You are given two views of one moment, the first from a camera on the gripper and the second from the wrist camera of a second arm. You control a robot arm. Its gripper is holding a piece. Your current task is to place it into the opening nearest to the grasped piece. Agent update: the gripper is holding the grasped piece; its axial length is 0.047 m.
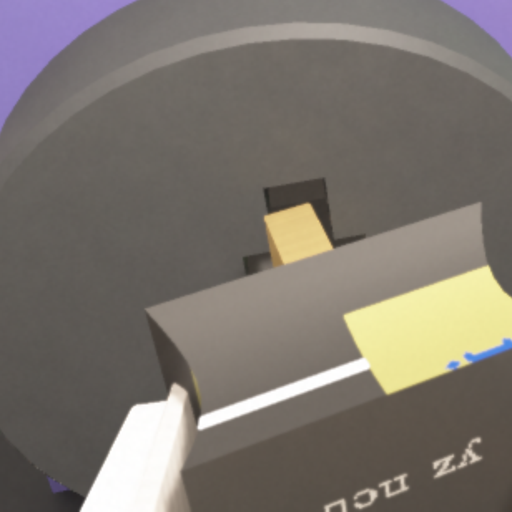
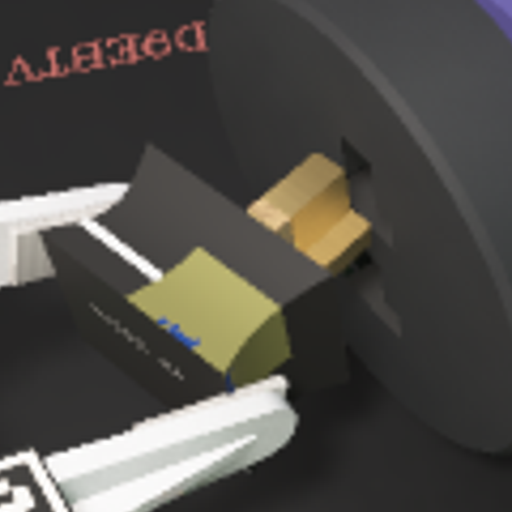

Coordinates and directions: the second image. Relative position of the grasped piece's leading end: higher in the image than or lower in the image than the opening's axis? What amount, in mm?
Higher, 1 mm
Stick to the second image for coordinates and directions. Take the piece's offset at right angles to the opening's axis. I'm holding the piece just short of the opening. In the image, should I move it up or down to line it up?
down
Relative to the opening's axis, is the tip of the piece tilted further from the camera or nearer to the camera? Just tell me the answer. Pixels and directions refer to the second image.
Further
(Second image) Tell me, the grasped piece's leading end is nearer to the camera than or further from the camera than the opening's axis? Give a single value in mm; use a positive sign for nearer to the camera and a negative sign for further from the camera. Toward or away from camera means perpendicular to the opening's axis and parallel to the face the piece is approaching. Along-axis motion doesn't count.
-1
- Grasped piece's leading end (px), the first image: (293, 251)
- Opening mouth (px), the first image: (302, 233)
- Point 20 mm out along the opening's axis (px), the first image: (315, 320)
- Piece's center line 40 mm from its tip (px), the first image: (381, 448)
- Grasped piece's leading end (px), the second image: (335, 189)
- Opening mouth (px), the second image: (359, 184)
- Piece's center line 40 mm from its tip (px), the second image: (178, 327)
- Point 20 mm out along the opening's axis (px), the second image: (270, 238)
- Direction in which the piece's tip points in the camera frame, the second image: [0.63, -0.61, 0.48]
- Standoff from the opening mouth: 4 mm
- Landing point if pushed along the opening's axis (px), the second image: (353, 179)
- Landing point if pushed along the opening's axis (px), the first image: (291, 235)
